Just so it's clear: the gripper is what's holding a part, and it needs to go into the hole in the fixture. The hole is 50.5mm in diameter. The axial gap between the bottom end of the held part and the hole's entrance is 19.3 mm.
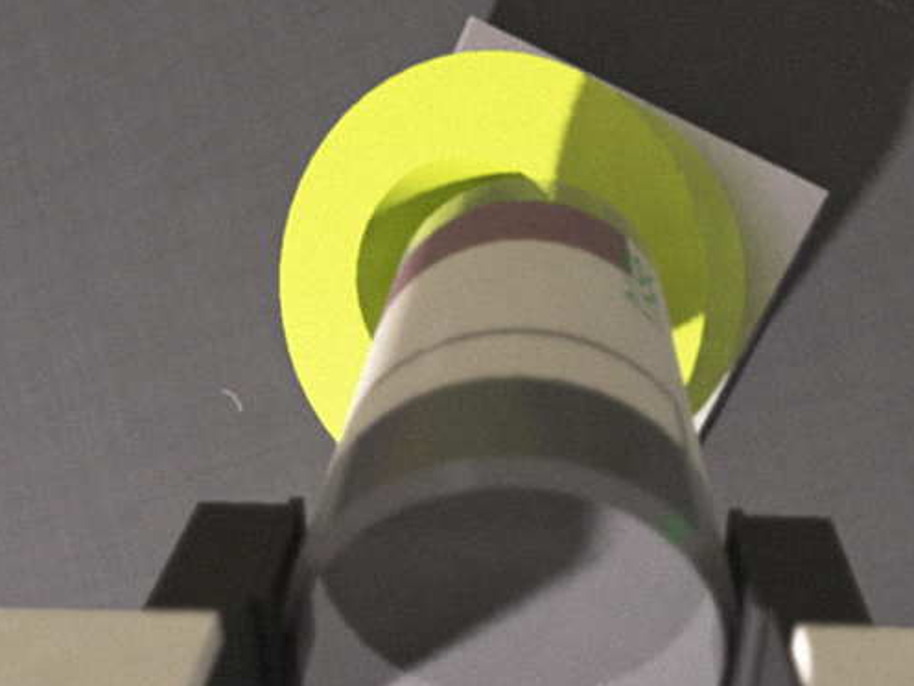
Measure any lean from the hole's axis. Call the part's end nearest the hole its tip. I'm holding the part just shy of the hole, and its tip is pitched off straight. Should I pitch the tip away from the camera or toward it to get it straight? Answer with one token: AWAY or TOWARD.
TOWARD
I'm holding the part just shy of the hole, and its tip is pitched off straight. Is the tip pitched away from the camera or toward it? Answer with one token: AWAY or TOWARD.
AWAY
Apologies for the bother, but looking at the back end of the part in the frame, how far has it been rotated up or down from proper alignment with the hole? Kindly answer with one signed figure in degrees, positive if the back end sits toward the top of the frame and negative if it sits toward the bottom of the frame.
-24°
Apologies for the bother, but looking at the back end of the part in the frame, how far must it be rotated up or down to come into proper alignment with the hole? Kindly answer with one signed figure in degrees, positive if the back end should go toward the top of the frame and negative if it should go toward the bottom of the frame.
+24°
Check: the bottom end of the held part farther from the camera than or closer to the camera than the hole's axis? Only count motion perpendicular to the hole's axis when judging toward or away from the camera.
Closer
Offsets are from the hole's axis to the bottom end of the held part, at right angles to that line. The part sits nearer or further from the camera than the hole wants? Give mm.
Nearer, 22 mm.
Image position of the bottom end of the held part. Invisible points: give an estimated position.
(529, 300)
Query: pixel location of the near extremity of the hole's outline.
(577, 273)
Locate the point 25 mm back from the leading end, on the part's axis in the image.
(525, 367)
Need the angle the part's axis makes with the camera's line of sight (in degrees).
25
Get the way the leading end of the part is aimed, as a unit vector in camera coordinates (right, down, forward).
[-0.01, -0.43, 0.90]
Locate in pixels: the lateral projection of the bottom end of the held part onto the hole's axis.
(416, 279)
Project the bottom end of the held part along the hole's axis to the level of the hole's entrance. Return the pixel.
(565, 297)
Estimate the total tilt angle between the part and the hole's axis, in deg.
31
